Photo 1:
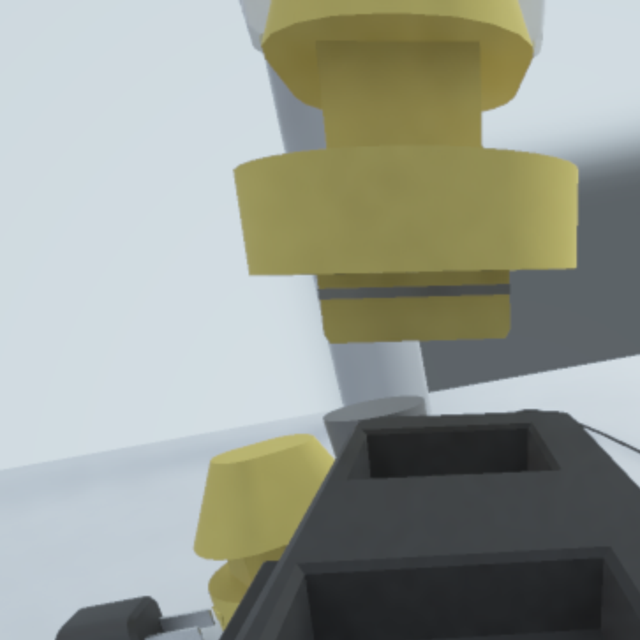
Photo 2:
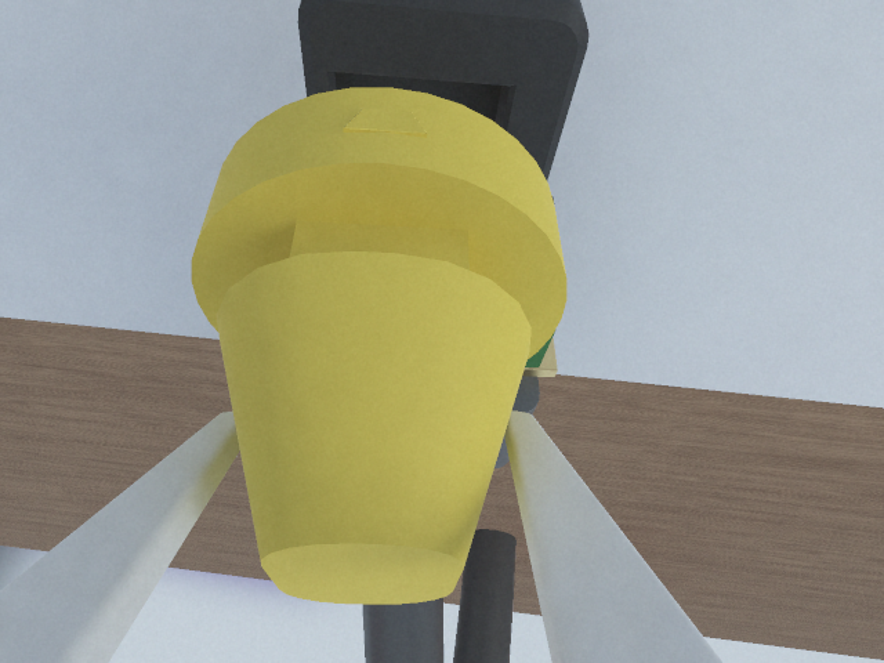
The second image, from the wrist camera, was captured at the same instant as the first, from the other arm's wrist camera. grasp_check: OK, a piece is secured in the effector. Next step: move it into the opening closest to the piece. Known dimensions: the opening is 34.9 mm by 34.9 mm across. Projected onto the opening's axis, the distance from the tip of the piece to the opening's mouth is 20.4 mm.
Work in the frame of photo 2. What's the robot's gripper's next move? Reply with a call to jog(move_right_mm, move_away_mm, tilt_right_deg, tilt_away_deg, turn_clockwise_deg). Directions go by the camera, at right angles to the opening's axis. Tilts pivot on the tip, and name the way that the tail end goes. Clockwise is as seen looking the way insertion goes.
jog(4.3, 6.4, 0, 0, 0)
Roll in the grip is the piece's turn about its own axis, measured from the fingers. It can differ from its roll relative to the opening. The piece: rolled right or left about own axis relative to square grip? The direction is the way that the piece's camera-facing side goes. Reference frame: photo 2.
Right
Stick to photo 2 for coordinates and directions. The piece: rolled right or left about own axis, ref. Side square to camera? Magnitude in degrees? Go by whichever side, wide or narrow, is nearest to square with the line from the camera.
Left, 3°
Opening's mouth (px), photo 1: x=449, y=447
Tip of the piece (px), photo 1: x=420, y=333
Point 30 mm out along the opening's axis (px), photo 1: x=440, y=278
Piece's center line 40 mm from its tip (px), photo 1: x=404, y=80
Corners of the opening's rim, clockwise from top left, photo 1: x=365, y=430, x=528, y=423, x=555, y=468, x=343, y=478
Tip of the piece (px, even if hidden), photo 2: x=391, y=198
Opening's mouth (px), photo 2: x=415, y=157
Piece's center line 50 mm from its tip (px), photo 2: x=374, y=452
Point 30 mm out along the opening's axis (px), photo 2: x=411, y=261
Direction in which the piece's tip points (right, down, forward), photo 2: [-0.01, -0.82, 0.57]
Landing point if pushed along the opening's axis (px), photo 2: x=396, y=129
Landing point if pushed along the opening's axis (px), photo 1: x=427, y=440
